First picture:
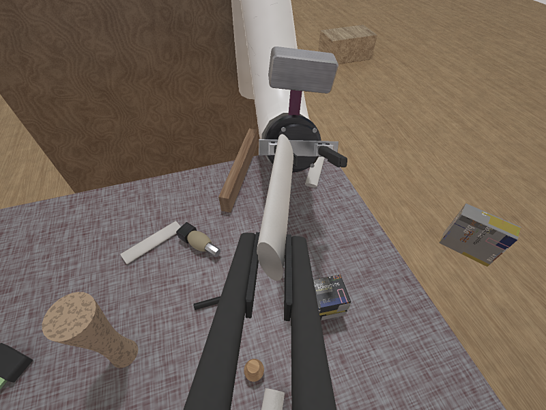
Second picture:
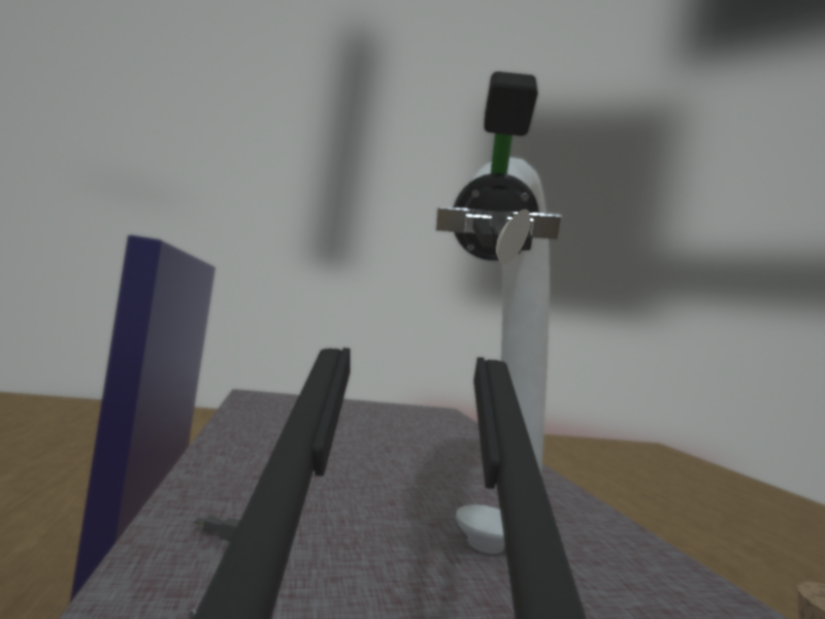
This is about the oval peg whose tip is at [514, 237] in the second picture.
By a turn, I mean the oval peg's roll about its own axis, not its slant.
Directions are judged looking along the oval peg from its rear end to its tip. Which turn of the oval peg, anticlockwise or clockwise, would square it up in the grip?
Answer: Clockwise
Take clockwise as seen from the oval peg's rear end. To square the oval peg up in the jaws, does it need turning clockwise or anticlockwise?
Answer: Clockwise
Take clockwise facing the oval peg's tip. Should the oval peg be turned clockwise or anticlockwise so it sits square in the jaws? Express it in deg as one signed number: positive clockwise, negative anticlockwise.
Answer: -18.3
